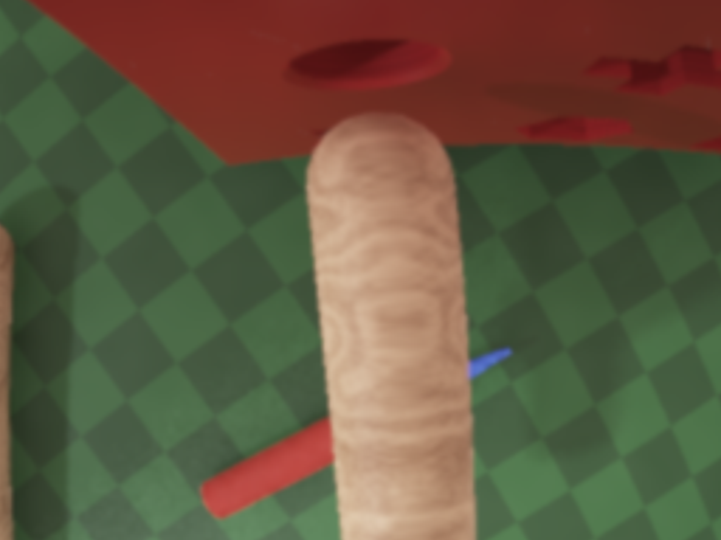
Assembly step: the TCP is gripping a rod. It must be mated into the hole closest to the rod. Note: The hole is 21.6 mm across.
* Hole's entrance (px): (366, 67)
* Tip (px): (372, 116)
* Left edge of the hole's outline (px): (291, 75)
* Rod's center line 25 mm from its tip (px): (390, 280)
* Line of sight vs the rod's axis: 75.8 degrees
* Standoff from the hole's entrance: 7.2 mm
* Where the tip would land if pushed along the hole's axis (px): (367, 71)
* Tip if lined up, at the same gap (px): (372, 112)

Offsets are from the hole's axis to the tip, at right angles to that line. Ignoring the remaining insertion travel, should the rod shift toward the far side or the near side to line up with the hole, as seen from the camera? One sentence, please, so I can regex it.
It should shift toward the near side.

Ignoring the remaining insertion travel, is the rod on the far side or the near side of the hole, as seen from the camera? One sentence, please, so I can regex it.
It is on the far side.

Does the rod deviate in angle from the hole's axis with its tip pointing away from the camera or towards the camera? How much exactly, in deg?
0.6 degrees away
